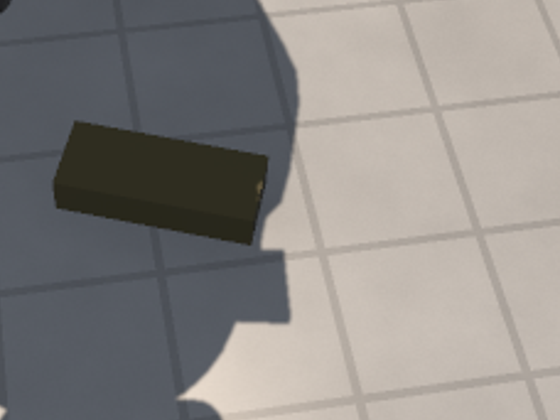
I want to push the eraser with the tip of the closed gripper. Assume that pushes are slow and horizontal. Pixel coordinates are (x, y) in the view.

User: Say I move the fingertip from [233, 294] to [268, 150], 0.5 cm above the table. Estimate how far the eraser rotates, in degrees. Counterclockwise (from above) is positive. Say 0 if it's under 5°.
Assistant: 56
